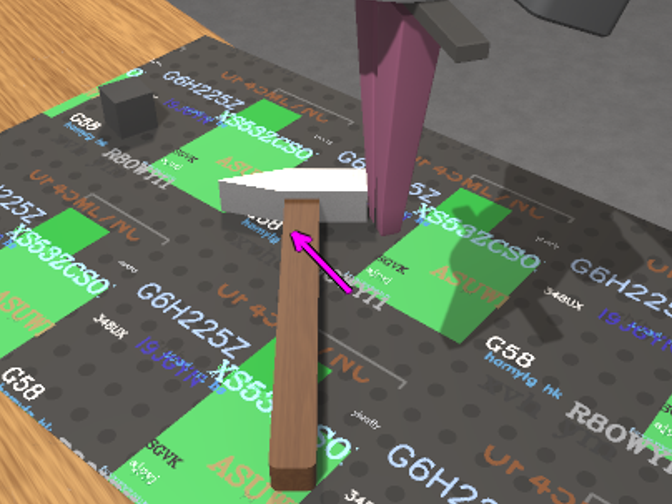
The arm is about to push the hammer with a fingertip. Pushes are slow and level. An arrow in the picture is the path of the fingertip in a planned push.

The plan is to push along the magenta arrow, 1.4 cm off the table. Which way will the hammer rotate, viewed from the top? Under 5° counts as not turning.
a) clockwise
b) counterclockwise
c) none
a
